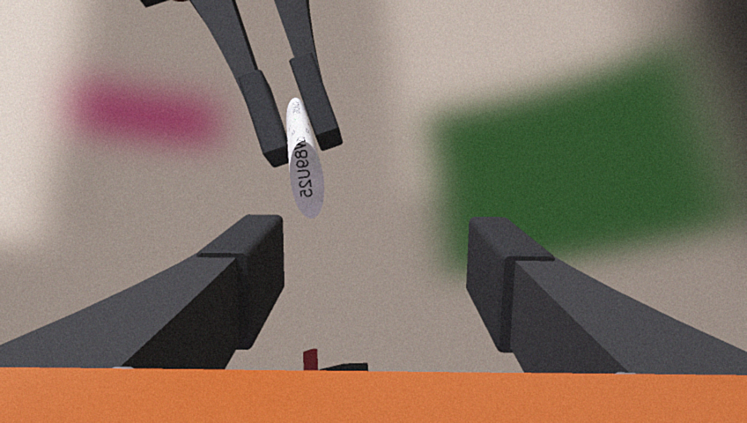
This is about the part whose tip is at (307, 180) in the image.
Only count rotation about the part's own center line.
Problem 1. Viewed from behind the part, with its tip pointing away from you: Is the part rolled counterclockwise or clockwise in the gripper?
counterclockwise
